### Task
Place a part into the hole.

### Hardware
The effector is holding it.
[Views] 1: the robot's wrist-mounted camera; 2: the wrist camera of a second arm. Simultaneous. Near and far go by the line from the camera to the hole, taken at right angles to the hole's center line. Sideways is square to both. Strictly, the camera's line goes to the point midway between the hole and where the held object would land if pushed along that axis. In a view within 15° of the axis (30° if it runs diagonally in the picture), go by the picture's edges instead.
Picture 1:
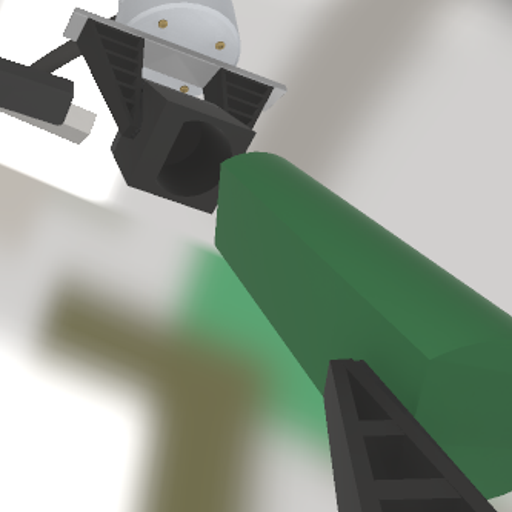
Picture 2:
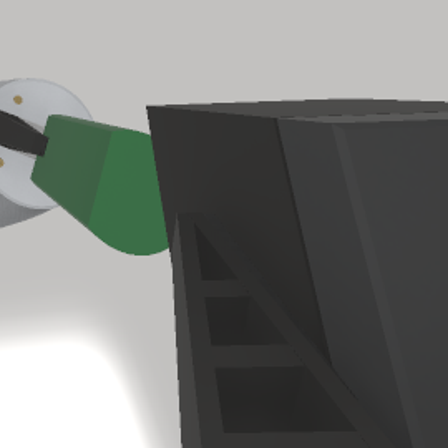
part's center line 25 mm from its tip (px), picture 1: (292,247)

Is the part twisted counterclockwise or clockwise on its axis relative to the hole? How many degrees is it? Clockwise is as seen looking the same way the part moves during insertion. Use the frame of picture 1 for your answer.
23° counterclockwise

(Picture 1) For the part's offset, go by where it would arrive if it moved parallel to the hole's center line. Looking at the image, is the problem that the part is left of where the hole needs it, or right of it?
It's left of it.

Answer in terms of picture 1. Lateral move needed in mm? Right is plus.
1.1 mm
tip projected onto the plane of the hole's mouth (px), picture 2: (259,250)

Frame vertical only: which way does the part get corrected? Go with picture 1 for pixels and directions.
Toward the bottom

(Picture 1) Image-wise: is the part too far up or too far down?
Too far up
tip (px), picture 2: (133,190)

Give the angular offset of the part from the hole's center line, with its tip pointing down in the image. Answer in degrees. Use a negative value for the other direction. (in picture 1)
0

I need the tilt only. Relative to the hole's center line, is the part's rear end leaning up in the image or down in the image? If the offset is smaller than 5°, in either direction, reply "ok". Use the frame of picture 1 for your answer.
ok
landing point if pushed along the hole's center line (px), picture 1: (190,143)
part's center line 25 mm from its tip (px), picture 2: (103,176)
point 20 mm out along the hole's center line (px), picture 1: (207,178)
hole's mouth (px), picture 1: (190,159)
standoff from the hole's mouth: 56.8 mm
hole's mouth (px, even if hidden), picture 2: (270,212)
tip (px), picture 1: (249,203)
